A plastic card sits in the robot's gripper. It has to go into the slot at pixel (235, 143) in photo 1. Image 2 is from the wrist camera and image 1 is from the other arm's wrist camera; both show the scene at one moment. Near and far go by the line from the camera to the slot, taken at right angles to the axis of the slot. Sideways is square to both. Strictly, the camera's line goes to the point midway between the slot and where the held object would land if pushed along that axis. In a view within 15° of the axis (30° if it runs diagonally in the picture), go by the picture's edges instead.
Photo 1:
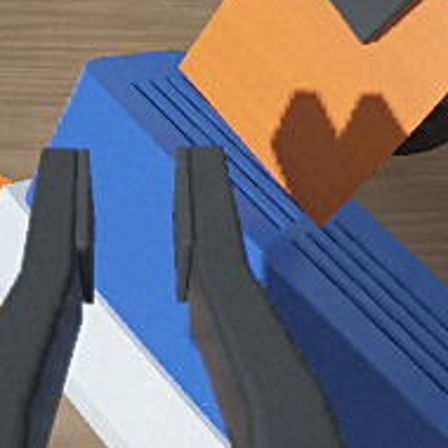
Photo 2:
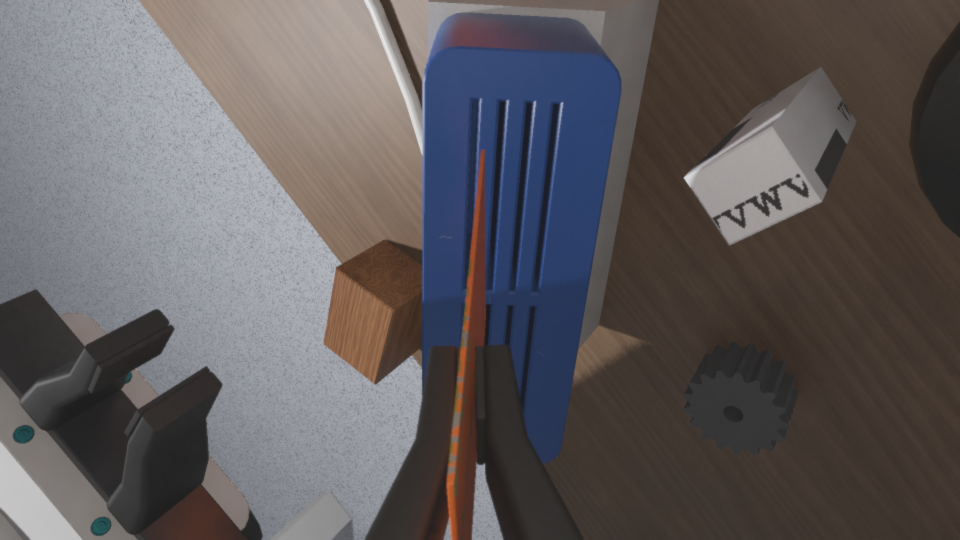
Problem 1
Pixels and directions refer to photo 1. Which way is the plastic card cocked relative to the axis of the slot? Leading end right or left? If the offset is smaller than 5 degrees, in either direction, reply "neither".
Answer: Left
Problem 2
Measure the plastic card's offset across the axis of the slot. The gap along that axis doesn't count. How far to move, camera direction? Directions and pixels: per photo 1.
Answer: 11.5 mm away from the camera.
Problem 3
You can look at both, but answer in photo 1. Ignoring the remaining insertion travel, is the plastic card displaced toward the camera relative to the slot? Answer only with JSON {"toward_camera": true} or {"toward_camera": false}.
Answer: {"toward_camera": true}
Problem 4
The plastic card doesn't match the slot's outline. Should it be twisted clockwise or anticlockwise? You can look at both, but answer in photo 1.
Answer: clockwise
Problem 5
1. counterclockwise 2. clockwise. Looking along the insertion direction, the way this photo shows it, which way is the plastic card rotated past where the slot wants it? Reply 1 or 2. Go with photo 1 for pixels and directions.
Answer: 1
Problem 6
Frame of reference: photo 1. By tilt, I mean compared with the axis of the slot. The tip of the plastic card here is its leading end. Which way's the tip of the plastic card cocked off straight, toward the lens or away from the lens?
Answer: Away
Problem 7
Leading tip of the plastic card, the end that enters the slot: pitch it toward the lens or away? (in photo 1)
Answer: Toward the lens
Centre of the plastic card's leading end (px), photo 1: [247, 145]
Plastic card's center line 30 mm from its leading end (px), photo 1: [317, 58]
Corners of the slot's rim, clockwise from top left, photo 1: [169, 80], [172, 80], [308, 211], [305, 212]
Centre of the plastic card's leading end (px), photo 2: [483, 242]
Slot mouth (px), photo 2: [520, 206]
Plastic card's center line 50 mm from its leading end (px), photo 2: [471, 395]
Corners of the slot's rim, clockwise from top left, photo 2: [526, 107], [532, 107], [514, 289], [509, 289]
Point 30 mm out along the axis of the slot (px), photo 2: [527, 264]
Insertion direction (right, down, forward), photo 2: [0.00, -0.52, 0.85]
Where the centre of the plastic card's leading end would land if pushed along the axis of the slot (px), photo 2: [483, 229]
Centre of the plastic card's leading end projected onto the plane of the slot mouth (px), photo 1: [233, 168]
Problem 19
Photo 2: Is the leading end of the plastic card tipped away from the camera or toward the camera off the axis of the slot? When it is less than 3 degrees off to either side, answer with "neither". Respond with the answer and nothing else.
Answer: Toward
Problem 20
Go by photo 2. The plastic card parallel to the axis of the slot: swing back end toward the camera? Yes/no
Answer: Yes
